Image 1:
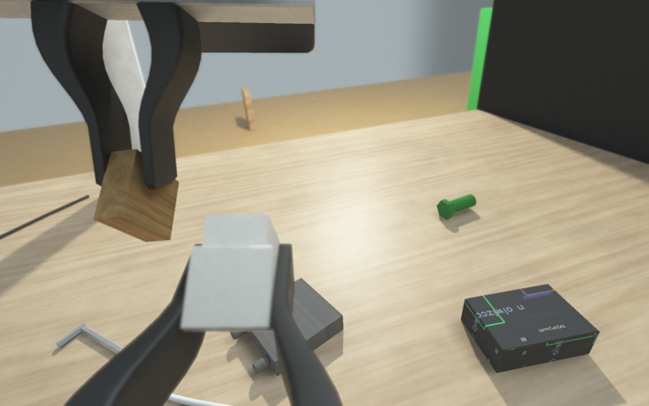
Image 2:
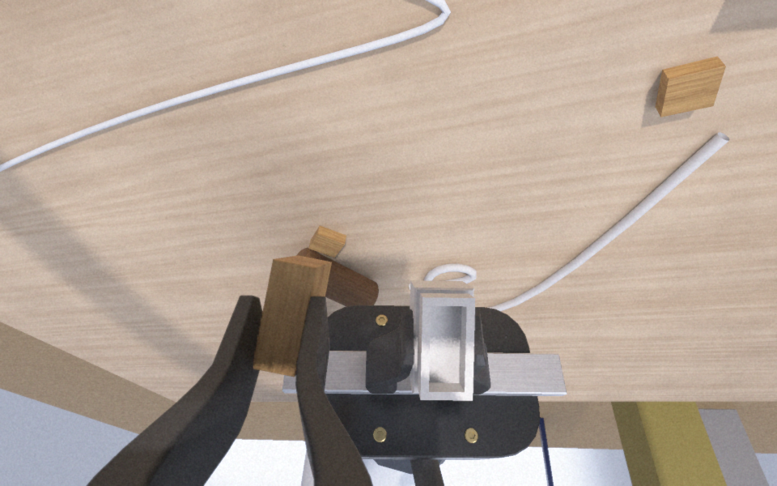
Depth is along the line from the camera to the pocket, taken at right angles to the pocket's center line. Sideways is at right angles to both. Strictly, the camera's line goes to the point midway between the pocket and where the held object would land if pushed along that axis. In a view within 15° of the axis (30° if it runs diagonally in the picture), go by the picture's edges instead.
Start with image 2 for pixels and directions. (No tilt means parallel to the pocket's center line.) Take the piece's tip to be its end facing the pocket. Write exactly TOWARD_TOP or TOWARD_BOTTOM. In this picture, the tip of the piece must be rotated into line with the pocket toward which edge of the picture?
TOWARD_TOP

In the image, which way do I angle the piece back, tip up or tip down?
Tip up

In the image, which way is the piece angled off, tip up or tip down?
Tip down

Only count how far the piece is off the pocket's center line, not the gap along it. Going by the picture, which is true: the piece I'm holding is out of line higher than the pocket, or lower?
higher

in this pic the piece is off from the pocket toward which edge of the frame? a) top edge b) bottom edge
a

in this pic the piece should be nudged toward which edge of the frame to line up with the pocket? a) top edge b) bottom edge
b

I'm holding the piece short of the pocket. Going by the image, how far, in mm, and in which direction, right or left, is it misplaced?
36.1 mm, left

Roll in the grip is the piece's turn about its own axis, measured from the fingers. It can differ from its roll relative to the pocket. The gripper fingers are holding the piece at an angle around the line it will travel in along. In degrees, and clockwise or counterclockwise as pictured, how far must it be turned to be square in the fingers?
10 degrees, counterclockwise

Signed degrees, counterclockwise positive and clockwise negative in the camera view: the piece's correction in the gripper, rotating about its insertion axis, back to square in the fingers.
10°

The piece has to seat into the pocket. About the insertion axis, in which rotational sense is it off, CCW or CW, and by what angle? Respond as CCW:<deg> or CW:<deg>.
CW:10

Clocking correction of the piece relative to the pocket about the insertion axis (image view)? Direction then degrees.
CCW 10 deg

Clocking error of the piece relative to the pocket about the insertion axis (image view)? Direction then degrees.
CW 10 deg
